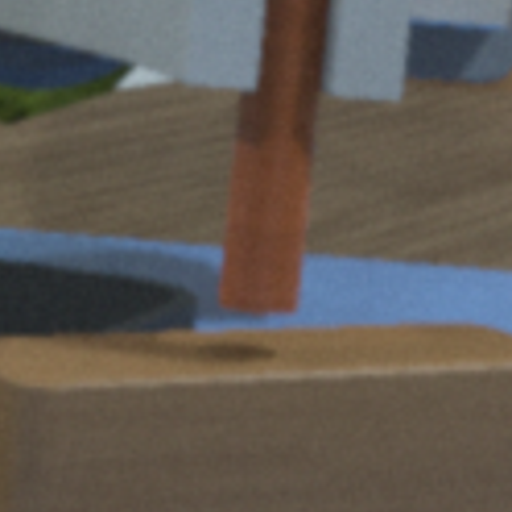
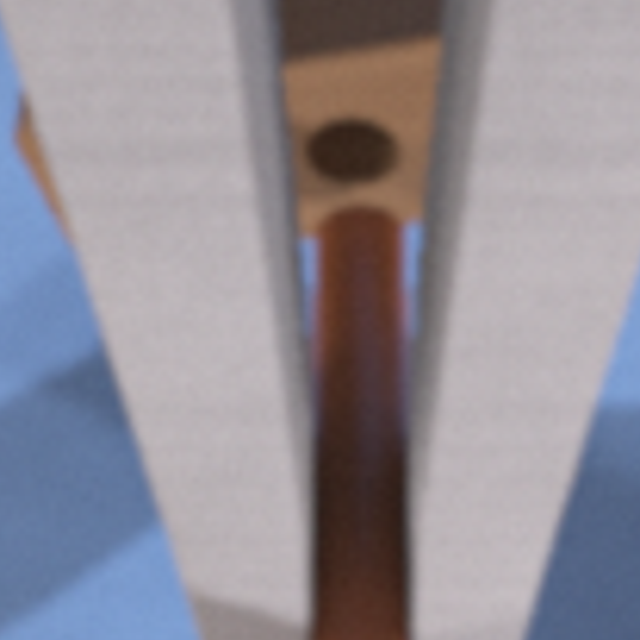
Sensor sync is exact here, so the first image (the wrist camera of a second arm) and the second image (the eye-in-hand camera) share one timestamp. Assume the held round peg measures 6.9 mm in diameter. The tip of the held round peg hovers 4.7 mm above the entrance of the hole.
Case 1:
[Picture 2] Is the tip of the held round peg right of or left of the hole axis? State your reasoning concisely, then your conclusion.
Leading end at [360, 237], hole at [353, 152]
Gap along the axis ≈ 4.7 mm
Pushed straight in, it lands at [363, 188]
Its miss has a component of 11.9 px right
Scale that way ≈ 13.71 px/mm
Offset = 11.9 / 13.71 = 0.9 mm
=> Right
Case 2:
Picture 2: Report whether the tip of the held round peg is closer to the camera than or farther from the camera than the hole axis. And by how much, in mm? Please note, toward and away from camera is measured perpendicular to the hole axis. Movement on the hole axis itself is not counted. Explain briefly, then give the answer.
Picture 2: leading end at [360, 237], hole at [353, 152]
Picture 1: leading end at [257, 307], hole at [237, 351]
Let g be the gap along the axis, d the offset away from picture 2's camera, and s the offset to the right in picture 2
s ≈ 0.9 mm
In picture 2 it looks 5.9 mm out along the axis: 0.73 g + 0.69 d = 5.9
In picture 1 it looks 3.9 mm out along the axis: 0.98 g - 0.2 d + 0.04 s = 3.9
Solving: g = 4.7 mm, d = 3.6 mm
=> 3.6 mm farther
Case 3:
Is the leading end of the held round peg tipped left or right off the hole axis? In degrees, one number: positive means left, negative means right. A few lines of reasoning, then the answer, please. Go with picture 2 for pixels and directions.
Leading end at [360, 237]
30 mm back along its center line: [360, 587]
If it were straight, that would be at [341, 590]
The difference has a component of 18.8 px right
At about 15.43 px/mm, that's 18.8 / 15.43 = 1.2 mm
Its back end leans asin(1.2 / 30) = 2° that way, so its leading end points left
=> 2
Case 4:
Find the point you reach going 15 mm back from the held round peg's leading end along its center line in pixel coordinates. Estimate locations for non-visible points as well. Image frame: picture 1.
[275, 131]
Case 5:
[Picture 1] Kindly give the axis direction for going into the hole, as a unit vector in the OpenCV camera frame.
[-0.05, 0.99, 0.16]
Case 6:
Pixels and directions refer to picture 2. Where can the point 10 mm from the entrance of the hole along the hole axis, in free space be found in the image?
[346, 259]
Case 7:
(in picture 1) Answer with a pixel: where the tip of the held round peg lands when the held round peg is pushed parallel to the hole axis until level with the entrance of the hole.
[254, 361]
